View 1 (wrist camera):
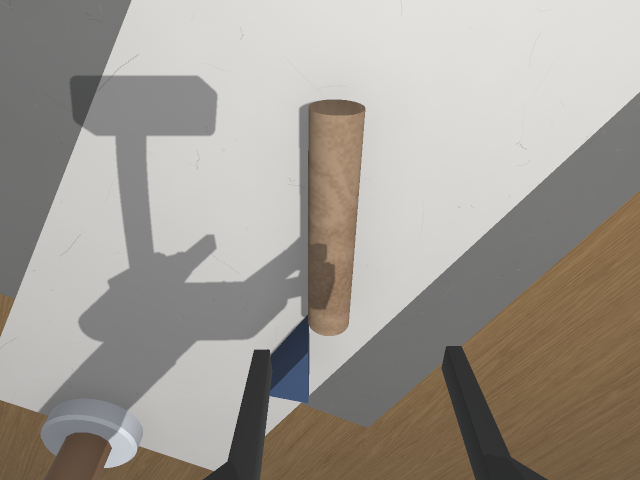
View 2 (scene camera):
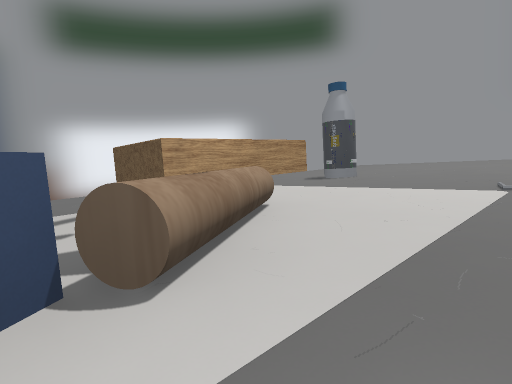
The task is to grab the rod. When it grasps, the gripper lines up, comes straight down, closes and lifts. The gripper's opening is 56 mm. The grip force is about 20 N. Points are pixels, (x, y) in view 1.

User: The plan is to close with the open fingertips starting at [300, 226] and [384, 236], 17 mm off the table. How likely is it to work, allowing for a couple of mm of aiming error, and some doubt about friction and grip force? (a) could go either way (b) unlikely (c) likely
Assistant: c
